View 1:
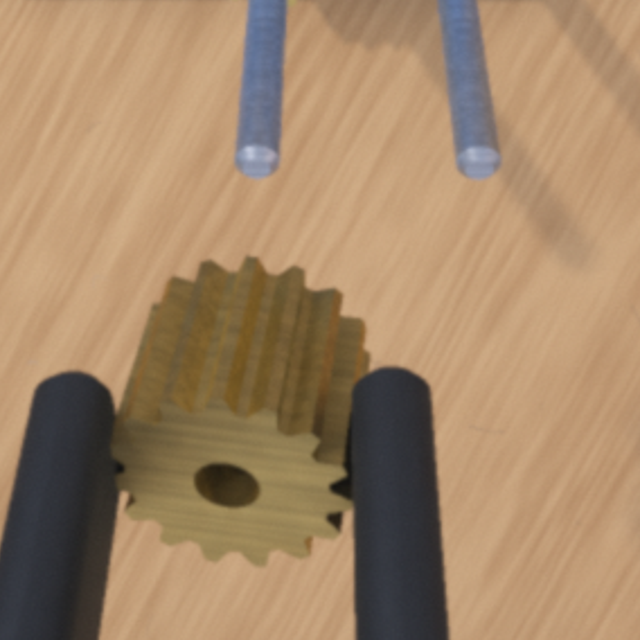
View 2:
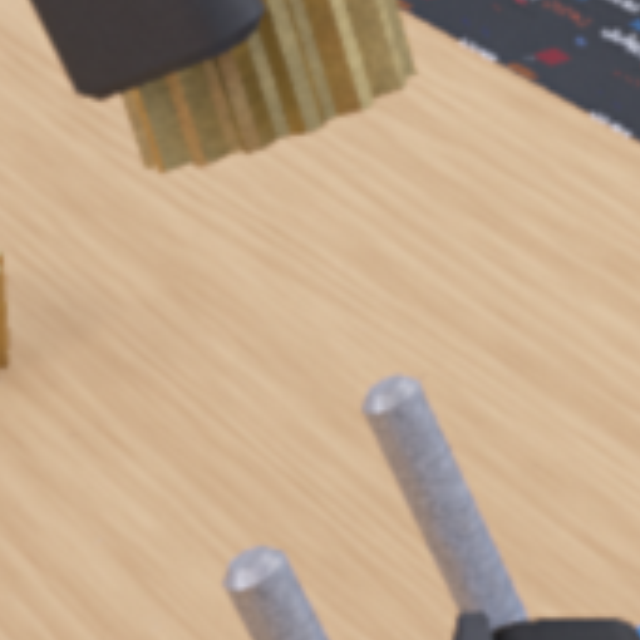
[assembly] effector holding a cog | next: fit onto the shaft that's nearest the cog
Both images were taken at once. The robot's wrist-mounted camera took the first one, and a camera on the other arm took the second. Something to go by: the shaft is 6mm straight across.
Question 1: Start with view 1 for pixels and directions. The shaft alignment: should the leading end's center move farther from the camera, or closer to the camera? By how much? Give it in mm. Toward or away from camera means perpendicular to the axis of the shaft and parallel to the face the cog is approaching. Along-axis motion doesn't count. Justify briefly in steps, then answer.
View 1: leading end at (259, 339), shaft at (256, 168)
View 2: leading end at (279, 119), shaft at (385, 385)
Let g be the gap along the axis, d the offset away from view 1's camera, and s the offset to the right in view 1
s ≈ 1.5 mm
In view 1 it looks 18.1 mm out along the axis: 0.73 g + 0.68 d = 18.1
In view 2 it looks 1.5 mm across the axis (right is positive): -0.78 d - 0.63 s = 1.5
Solving: g = 27.7 mm, d = -3.1 mm
=> 3.1 mm farther

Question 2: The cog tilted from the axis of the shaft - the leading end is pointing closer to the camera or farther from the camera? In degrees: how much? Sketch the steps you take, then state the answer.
Leading end at (259, 339)
10 mm back along its center line: (241, 418)
If it were straight, that would be at (254, 423)
The difference has a component of 4.0 px closer to the camera
At about 5.88 px/mm, that's 4.0 / 5.88 = 0.7 mm
Its back end leans asin(0.7 / 10) = 4° that way, so its leading end points farther from the camera
=> 4 degrees farther

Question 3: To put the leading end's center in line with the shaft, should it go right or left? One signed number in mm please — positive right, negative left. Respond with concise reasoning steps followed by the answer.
Leading end at (259, 339), shaft at (256, 168)
Gap along the axis ≈ 27.7 mm
Pushed straight on, it lands at (269, 151)
Its miss has a component of 12.0 px right
Scale that way ≈ 7.73 px/mm
Offset = 12.0 / 7.73 = 1.6 mm
=> -1.6
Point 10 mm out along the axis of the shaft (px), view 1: (252, 230)
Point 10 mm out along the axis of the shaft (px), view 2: (341, 293)
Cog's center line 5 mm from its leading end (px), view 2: (261, 64)
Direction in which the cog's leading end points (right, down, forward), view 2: [0.34, 0.87, 0.36]
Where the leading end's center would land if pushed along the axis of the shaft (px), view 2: (405, 388)
